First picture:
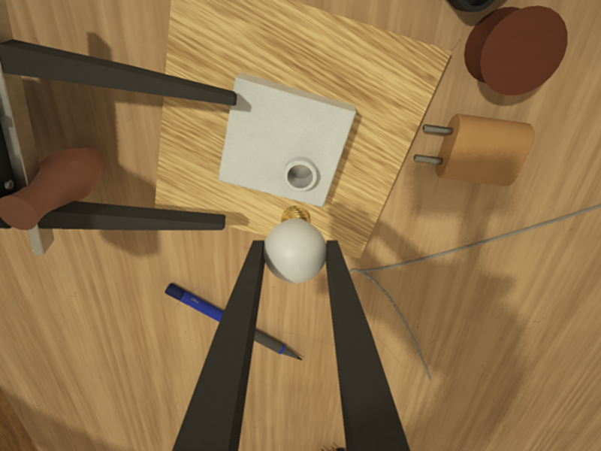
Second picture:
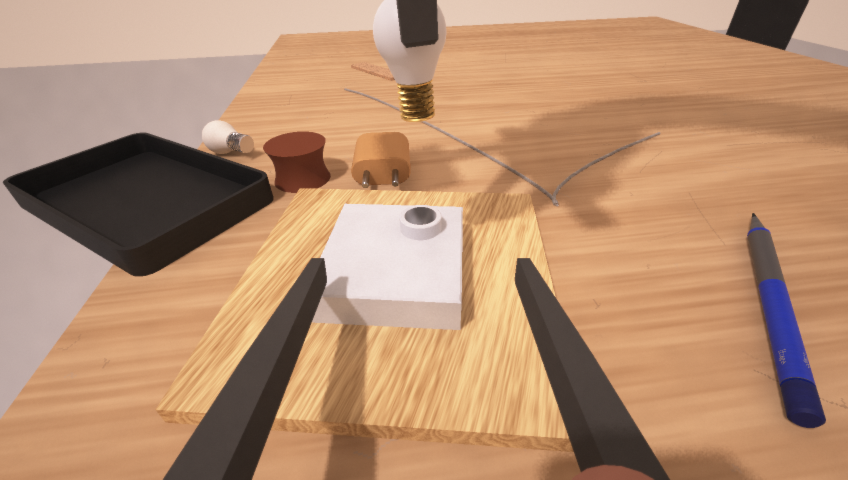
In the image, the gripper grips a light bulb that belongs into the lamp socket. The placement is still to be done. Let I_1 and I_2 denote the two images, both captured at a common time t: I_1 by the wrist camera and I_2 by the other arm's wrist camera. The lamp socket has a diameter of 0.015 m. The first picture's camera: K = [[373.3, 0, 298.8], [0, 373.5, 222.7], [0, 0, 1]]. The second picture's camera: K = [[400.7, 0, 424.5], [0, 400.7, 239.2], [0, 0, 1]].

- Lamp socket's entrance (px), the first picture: (300, 176)
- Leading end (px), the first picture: (295, 217)
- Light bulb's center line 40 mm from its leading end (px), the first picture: (295, 265)
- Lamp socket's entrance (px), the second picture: (420, 215)
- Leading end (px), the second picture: (418, 116)
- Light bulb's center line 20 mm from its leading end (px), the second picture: (412, 62)
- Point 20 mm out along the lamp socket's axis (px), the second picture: (419, 177)
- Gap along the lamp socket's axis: 47.2 mm
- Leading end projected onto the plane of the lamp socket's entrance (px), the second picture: (421, 216)
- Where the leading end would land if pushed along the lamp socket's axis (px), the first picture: (299, 177)

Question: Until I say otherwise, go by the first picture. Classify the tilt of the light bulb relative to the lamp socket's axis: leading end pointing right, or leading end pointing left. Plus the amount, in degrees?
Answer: Left, 2 degrees

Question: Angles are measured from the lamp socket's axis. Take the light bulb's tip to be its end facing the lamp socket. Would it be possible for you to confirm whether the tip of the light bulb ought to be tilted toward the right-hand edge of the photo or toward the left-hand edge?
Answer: It ought to be tilted toward the right-hand edge.

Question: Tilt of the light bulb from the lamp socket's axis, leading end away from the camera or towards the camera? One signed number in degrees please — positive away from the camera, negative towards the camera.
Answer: +4

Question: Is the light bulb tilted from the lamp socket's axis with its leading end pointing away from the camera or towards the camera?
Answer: Away

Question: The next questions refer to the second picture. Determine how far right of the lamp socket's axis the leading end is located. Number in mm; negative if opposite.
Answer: +0.2
